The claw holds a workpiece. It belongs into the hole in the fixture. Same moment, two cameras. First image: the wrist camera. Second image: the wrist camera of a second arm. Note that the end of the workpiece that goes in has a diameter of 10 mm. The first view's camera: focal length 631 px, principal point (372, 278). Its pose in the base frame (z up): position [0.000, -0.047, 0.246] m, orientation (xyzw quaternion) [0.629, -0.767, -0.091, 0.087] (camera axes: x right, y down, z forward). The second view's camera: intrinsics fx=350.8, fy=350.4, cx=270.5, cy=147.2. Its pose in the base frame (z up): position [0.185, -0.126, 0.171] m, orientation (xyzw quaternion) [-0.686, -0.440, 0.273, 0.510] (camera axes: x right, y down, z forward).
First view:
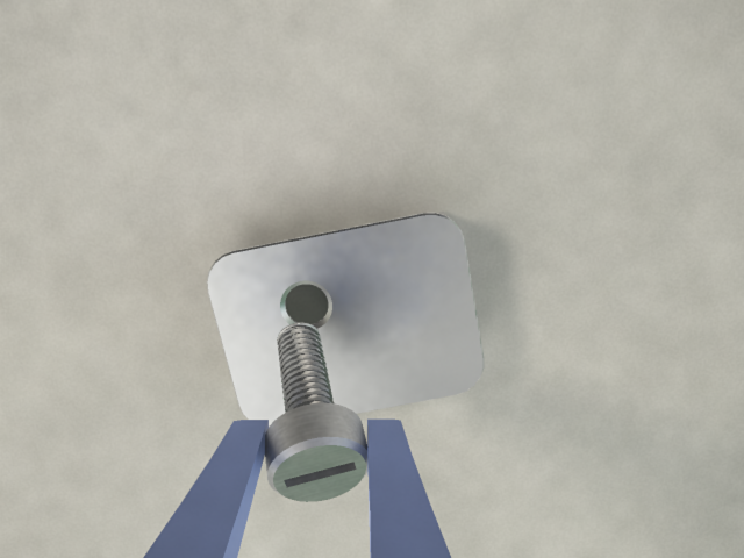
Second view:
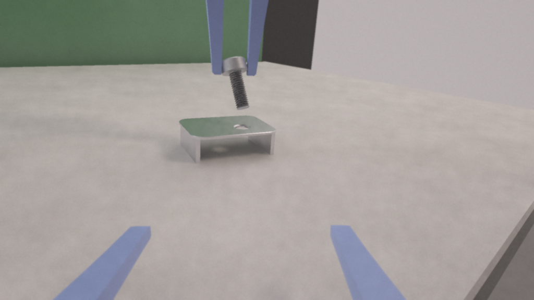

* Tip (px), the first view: (298, 337)
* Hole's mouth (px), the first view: (306, 306)
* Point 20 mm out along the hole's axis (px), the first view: (298, 333)
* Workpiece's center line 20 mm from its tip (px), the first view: (309, 406)
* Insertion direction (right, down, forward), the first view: [-0.02, -0.25, 0.97]
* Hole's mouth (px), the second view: (242, 126)
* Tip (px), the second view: (243, 108)
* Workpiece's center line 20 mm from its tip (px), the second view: (237, 81)
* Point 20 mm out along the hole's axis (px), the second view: (243, 99)
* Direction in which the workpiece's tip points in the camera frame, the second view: [0.22, 0.97, -0.02]
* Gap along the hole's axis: 13 mm
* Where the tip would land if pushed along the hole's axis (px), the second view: (242, 125)
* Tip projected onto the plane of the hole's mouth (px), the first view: (303, 319)

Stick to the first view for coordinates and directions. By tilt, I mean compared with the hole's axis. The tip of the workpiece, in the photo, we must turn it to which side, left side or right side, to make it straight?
right

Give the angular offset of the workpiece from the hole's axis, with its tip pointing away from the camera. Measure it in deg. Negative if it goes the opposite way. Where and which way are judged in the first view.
-21.0

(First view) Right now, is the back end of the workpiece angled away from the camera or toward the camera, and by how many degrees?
Away from the camera, 21.0 degrees

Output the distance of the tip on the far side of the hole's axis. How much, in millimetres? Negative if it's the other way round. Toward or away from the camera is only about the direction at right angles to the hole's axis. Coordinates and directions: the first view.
4

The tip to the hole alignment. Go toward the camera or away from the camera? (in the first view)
Toward

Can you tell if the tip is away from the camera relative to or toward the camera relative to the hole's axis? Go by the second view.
Away

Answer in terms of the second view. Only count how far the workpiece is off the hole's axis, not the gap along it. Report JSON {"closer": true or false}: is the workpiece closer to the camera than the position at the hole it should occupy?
{"closer": false}
